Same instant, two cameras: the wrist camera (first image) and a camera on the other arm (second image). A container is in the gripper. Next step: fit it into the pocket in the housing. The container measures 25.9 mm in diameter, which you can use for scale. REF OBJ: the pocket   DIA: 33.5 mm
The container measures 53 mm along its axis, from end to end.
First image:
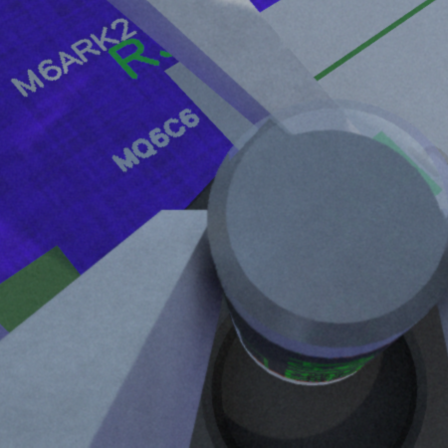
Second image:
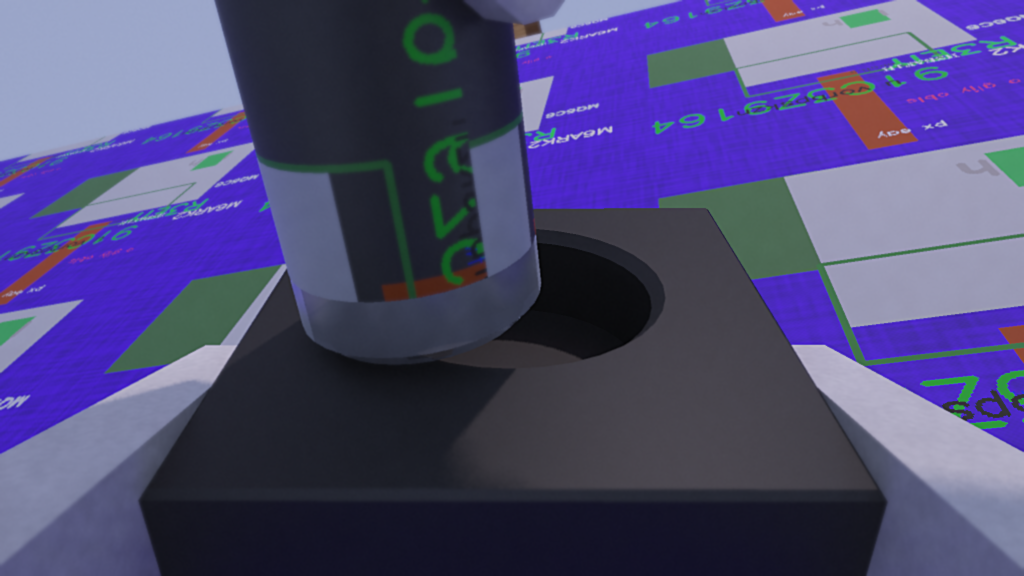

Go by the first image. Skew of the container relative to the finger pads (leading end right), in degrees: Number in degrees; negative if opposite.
-5
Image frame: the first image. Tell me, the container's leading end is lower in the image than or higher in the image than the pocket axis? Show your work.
Leading end at (312, 304), pocket at (314, 385)
Gap along the axis ≈ 1.3 mm
Pushed straight in, it lands at (312, 304)
Its miss has a component of 81.0 px up in the image
Scale that way ≈ 6.31 px/mm
Offset = 81.0 / 6.31 = 12.8 mm
Answer: Higher
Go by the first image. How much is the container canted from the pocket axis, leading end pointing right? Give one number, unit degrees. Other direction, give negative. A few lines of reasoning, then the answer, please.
Leading end at (312, 304)
50 mm back along its center line: (336, 218)
If it were straight, that would be at (296, 254)
The difference has a component of 39.6 px right
At about 9.94 px/mm, that's 39.6 / 9.94 = 4.0 mm
Its back end leans asin(4.0 / 50) = 5° that way, so its leading end points left
Answer: -5
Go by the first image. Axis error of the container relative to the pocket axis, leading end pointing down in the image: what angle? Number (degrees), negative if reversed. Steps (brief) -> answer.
Leading end at (312, 304)
50 mm back along its center line: (336, 218)
If it were straight, that would be at (296, 254)
The difference has a component of 36.3 px up in the image
At about 9.82 px/mm, that's 36.3 / 9.82 = 3.7 mm
Its back end leans asin(3.7 / 50) = 4° that way, so its leading end points down in the image
Answer: 4
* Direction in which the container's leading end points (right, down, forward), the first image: [-0.07, 0.35, 0.93]
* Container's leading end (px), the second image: (425, 310)
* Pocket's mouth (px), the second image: (512, 285)
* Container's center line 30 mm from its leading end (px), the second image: (372, 26)
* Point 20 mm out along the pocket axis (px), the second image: (511, 122)
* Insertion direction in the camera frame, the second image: [0.01, 0.89, 0.45]
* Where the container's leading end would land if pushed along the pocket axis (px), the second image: (426, 321)
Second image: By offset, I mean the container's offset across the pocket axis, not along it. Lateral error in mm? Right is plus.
-10.1 mm
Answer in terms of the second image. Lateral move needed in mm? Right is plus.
10.1 mm
